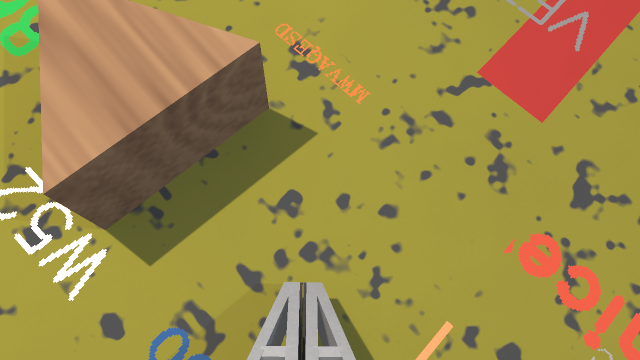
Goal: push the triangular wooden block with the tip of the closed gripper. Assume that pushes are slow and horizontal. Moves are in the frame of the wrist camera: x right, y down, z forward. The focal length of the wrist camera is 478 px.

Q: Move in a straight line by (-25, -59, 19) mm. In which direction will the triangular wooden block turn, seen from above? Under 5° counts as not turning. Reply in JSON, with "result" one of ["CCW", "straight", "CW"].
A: {"result": "CCW"}

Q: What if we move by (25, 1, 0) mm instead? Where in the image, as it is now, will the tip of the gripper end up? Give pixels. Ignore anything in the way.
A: (395, 298)
